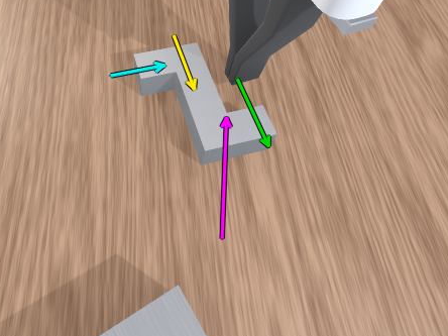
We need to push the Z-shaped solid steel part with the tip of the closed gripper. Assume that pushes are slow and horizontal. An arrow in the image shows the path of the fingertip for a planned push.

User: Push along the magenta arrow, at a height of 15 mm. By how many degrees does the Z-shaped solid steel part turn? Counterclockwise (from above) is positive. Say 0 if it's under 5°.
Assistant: 11
